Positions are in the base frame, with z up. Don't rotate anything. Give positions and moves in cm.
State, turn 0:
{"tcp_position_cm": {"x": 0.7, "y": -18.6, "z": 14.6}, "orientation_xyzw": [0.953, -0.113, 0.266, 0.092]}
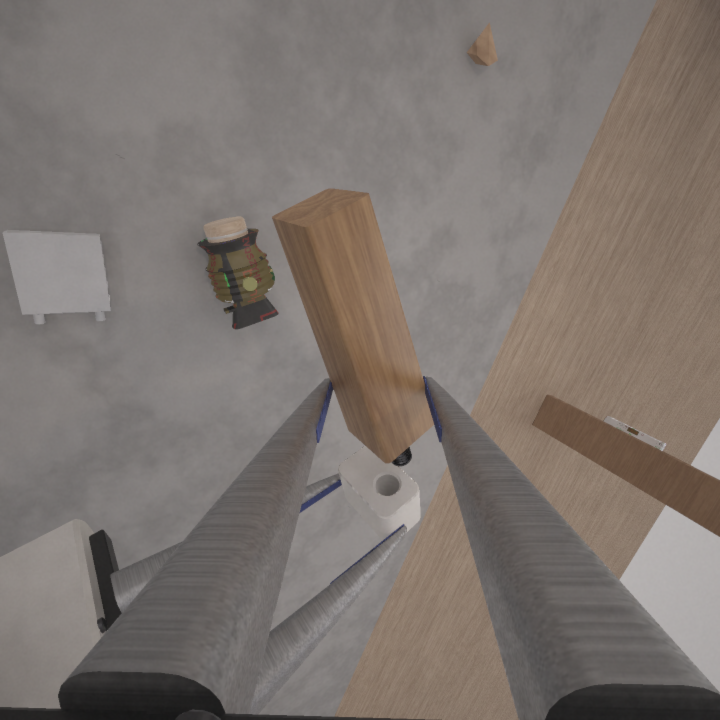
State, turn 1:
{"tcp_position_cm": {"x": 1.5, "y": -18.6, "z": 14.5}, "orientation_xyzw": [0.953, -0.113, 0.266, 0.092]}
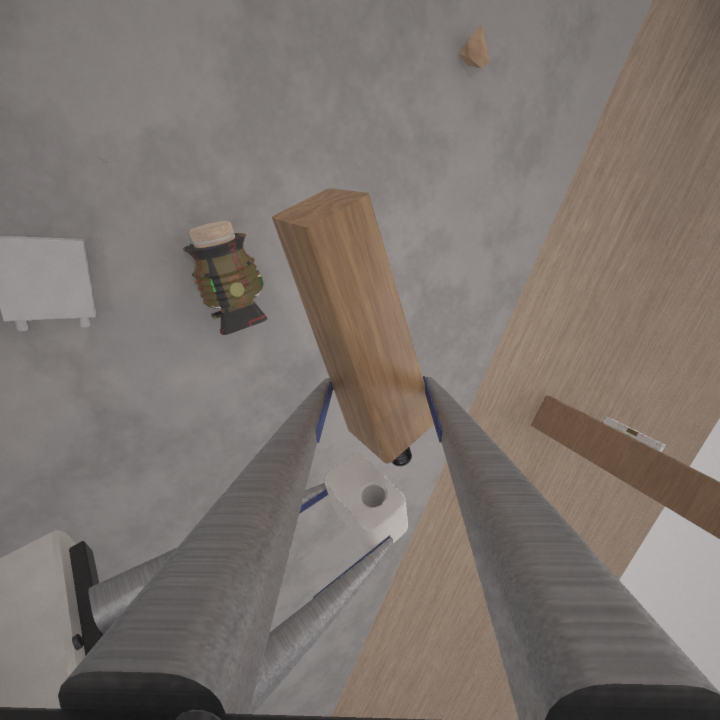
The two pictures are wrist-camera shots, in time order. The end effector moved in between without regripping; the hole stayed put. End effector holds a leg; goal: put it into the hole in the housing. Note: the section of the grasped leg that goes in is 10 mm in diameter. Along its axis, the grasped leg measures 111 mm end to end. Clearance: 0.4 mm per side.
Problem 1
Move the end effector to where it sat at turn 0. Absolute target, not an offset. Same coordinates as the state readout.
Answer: {"x": 0.7, "y": -18.6, "z": 14.6}
